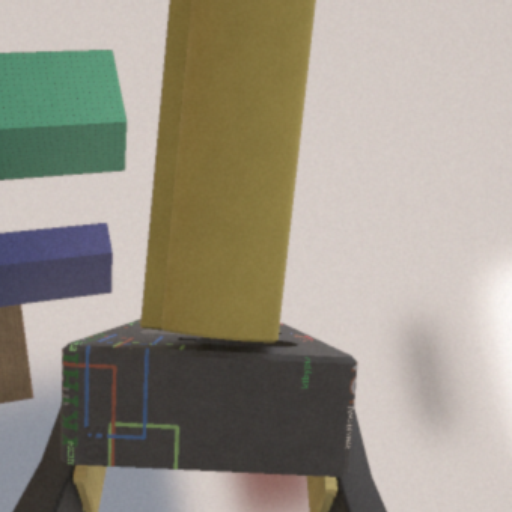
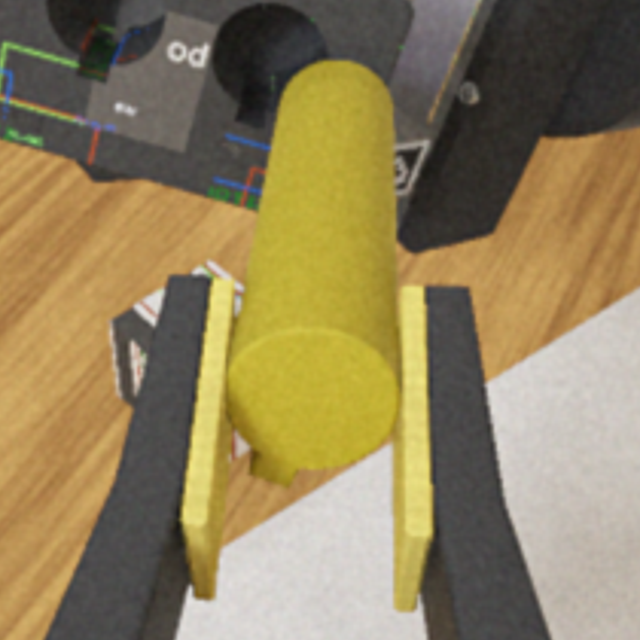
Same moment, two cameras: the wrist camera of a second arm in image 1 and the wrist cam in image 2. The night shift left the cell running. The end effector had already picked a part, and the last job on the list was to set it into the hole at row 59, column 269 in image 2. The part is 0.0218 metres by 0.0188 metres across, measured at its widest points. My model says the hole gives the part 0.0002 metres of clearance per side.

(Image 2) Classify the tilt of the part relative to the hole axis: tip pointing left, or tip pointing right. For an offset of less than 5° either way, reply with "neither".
neither
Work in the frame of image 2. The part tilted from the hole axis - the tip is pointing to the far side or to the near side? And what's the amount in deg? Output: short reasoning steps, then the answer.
If it were straight, the part would be seen about 27° from end-on
It's seen about 23° from end-on
Its tail end leans 27 - 23 = 4° to the near side, so its tip points to the far side
So: far side, 4°
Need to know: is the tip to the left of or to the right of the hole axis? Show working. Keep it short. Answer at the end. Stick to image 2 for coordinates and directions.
Tip at (336, 113), hole at (269, 59)
Gap along the axis ≈ 1.8 mm
Pushed straight in, it lands at (336, 108)
Its miss has a component of 71.2 px right
Scale that way ≈ 6.08 px/mm
Offset = 71.2 / 6.08 = 11.7 mm
So: right
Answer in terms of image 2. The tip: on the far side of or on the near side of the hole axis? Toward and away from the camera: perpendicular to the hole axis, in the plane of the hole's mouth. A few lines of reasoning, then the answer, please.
Image 2: tip at (336, 113), hole at (269, 59)
Image 1: tip at (219, 336), hole at (246, 341)
Let g be the gap along the axis, d the offset away from image 2's camera, and s the offset to the right in image 2
s ≈ 11.7 mm
In image 2 it looks 6.9 mm out along the axis: 0.41 g + 0.91 d - 0.07 s = 6.9
In image 1 it looks 0.7 mm out along the axis: 1.0 g - 0.02 d - 0.08 s = 0.7
Solving: g = 1.8 mm, d = 7.7 mm
So: far side
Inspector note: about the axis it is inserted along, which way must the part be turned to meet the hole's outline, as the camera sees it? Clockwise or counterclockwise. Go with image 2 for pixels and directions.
counterclockwise
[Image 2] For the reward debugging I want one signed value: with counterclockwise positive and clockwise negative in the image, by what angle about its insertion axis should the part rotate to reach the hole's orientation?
5°
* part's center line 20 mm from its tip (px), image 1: (232, 209)
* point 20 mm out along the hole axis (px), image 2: (260, 114)
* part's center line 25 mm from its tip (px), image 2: (330, 180)
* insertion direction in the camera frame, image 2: [0.06, -0.57, 0.82]
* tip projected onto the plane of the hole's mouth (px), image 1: (218, 347)
